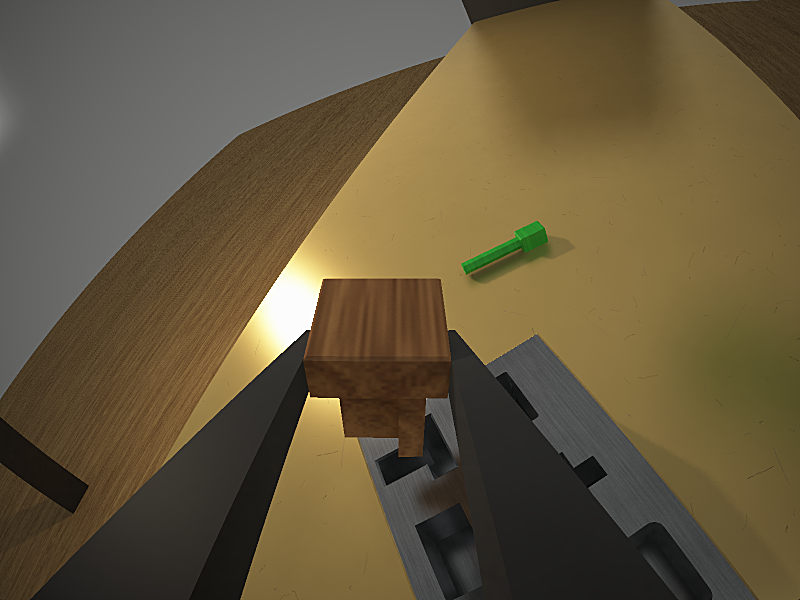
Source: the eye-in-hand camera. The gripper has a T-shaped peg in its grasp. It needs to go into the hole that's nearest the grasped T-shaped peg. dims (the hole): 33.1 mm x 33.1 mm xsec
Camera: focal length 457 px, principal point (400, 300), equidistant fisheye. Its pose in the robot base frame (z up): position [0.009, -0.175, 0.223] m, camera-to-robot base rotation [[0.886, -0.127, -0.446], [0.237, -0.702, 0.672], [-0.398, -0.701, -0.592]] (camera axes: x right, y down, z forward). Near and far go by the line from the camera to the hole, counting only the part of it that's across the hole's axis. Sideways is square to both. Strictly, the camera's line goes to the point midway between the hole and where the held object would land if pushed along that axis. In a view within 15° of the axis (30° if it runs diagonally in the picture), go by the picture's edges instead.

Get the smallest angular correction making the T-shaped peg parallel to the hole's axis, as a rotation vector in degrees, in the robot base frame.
[10, -21, 0]
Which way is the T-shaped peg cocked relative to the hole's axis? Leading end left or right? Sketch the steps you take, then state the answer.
Leading end at (383, 425)
50 mm back along its center line: (379, 332)
If it were straight, that would be at (321, 348)
The difference has a component of 55.4 px right
At about 2.95 px/mm, that's 55.4 / 2.95 = 18.8 mm
Its tail end leans asin(18.8 / 50) = 22° that way, so its leading end points left
Answer: left
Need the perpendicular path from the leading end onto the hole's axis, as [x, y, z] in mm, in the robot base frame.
[-1.8, 2.8, 0.0]
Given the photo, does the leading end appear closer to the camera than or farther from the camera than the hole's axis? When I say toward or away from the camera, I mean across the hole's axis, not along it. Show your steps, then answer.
Leading end at (383, 425), hole at (411, 456)
Gap along the axis ≈ 33.0 mm
Pushed straight in, it lands at (413, 461)
Its miss has a component of 5.6 px closer to the camera
Scale that way ≈ 1.71 px/mm
Offset = 5.6 / 1.71 = 3.3 mm
Answer: closer
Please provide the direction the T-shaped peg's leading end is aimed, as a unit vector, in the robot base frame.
[-0.36, -0.18, -0.91]
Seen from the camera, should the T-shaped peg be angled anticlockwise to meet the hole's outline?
Yes
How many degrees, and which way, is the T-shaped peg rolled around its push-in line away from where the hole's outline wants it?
18° clockwise.
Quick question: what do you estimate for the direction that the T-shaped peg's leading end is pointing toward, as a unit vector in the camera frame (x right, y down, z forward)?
[0.00, 0.81, 0.58]
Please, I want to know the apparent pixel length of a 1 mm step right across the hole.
2.1
